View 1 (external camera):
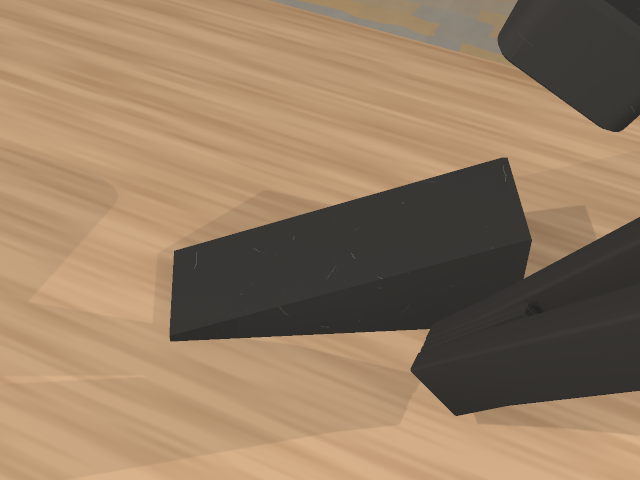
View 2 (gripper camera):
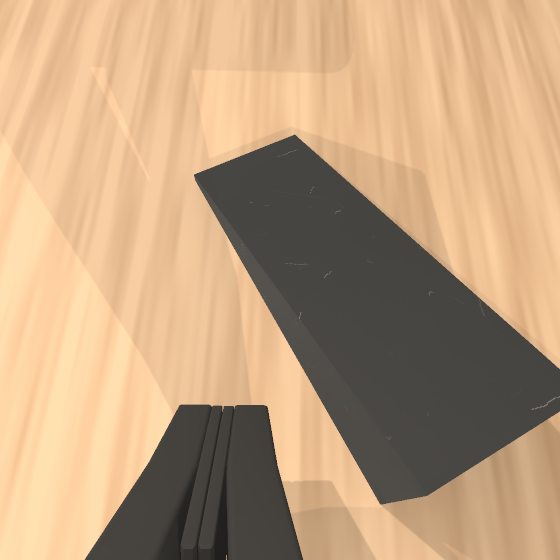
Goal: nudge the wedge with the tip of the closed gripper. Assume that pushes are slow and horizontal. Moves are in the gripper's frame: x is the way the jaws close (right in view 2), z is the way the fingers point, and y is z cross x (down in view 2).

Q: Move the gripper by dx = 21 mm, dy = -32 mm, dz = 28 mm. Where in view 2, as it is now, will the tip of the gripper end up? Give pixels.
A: [311, 284]

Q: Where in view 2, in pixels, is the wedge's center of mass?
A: [367, 318]

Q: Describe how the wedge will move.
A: It slides, and turns clockwise by about 20° (seen from above).

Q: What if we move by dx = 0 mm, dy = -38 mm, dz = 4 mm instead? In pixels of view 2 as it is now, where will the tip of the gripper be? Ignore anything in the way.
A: [224, 285]
